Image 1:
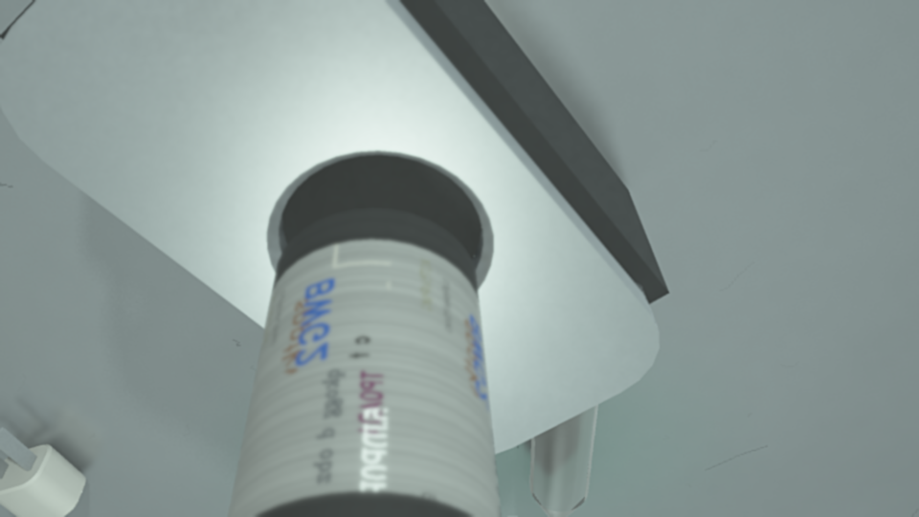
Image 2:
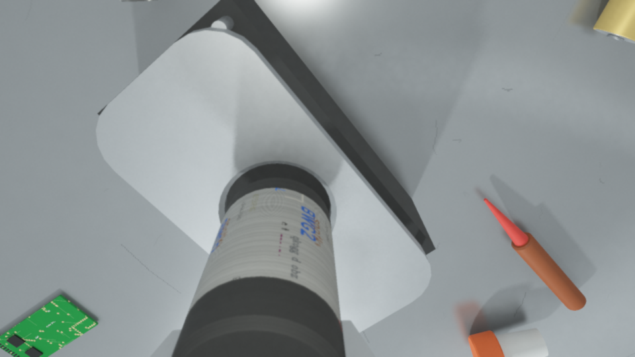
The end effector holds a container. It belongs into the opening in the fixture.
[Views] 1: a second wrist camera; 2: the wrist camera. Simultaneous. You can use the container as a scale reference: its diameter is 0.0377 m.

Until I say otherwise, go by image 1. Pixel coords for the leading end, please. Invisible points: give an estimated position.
[377, 280]
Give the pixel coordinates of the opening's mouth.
[381, 249]
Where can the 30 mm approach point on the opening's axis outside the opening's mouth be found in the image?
[374, 358]
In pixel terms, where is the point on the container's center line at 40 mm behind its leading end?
[369, 460]
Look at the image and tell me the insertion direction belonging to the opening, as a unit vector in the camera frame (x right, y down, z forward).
[-0.04, -0.62, 0.79]
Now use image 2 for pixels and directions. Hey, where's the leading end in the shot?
[278, 223]
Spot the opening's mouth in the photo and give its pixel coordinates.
[278, 214]
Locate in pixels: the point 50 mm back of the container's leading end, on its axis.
[265, 321]
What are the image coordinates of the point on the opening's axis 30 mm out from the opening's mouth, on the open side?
[273, 264]
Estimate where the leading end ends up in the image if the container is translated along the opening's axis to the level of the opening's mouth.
[279, 211]
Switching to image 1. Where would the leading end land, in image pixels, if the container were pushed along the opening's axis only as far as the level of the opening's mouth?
[379, 254]
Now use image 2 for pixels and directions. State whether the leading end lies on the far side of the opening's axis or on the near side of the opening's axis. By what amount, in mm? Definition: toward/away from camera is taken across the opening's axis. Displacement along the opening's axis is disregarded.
Near side, 1.3 mm
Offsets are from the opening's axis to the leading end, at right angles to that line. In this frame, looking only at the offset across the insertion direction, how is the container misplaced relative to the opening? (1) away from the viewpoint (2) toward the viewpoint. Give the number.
2
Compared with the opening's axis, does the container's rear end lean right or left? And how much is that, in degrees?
Left, 1 degree
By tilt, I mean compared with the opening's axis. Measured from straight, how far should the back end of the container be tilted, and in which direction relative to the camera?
3°, away from the camera
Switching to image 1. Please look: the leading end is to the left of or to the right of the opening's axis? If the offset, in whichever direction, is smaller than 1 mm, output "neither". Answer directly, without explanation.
neither
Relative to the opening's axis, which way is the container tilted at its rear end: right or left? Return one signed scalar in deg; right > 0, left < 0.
1
